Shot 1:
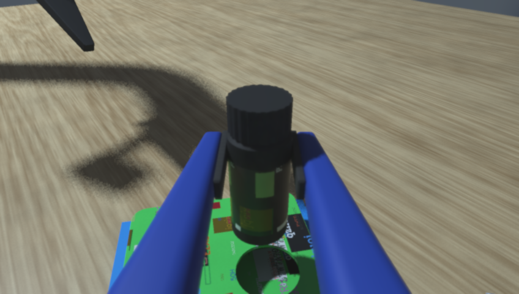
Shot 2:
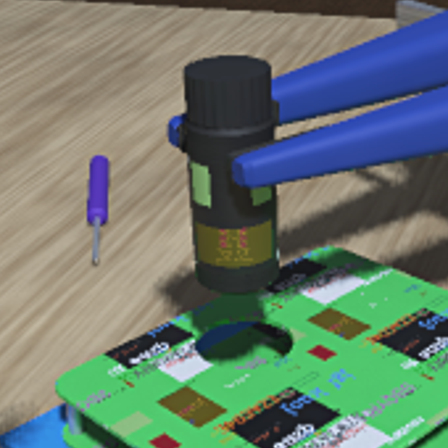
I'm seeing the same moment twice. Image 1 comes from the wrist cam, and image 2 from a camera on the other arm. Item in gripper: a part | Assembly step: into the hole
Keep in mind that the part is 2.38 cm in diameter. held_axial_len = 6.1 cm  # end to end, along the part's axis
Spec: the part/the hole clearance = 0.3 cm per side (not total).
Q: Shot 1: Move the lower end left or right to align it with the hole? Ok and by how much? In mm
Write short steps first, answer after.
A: Lower end at (259, 227), hole at (267, 269)
Gap along the axis ≈ 24.2 mm
Pushed straight in, it lands at (259, 263)
Its miss has a component of 8.2 px left
Scale that way ≈ 2.14 px/mm
Offset = 8.2 / 2.14 = 3.8 mm
So: 3.8 mm right
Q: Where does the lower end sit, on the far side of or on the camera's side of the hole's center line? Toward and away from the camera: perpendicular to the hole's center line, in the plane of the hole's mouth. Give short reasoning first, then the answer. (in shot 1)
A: Shot 1: lower end at (259, 227), hole at (267, 269)
Shot 2: lower end at (237, 278), hole at (244, 341)
Let g be the gap along the axis, d the offset away from shot 1's camera, and s the offset to the right in shot 1
s ≈ -3.9 mm
In shot 1 it looks 17.2 mm out along the axis: 0.61 g + 0.79 d + 0.02 s = 17.2
In shot 2 it looks 17.9 mm out along the axis: 0.85 g - 0.26 d + 0.46 s = 17.9
Solving: g = 24.2 mm, d = 3.2 mm
So: far side
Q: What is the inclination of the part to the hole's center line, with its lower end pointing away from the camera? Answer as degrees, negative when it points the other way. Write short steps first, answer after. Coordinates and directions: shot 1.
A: If it were straight, the part would be seen about 44° from end-on
It's seen about 44° from end-on
Its upper end leans 44 - 44 = 0°
So: 0
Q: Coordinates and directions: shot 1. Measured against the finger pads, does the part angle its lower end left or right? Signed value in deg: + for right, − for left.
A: 0
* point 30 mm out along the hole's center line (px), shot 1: (268, 223)
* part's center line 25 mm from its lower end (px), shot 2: (233, 197)
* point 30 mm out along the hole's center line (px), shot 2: (239, 252)
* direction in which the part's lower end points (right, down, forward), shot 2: [0.03, 0.88, 0.48]
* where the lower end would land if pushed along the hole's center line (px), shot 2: (241, 350)
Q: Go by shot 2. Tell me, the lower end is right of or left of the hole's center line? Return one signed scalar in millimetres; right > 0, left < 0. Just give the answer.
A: -0.9
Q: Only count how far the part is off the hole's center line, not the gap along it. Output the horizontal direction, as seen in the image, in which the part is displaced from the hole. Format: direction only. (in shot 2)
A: left
